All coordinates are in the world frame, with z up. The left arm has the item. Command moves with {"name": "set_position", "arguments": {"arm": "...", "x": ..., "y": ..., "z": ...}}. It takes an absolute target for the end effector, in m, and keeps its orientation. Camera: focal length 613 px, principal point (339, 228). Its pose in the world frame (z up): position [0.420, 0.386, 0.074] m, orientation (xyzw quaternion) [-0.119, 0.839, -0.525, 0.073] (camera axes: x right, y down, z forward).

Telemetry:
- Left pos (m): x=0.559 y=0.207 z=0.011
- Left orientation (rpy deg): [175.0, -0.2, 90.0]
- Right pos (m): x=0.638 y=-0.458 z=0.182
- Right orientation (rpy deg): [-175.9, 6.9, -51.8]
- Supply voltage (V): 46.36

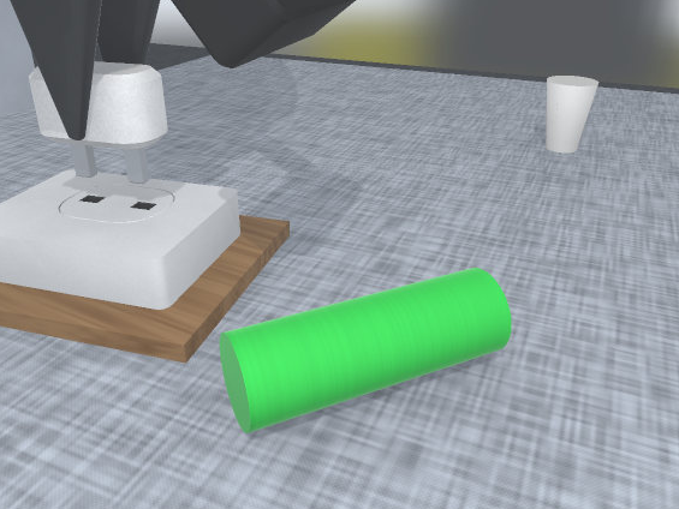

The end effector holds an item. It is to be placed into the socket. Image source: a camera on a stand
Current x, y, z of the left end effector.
x=0.559 y=0.207 z=0.011
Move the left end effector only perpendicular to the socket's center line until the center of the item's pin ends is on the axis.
{"name": "set_position", "arguments": {"arm": "left", "x": 0.559, "y": 0.207, "z": 0.011}}
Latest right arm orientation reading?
[-175.9, 6.9, -51.8]
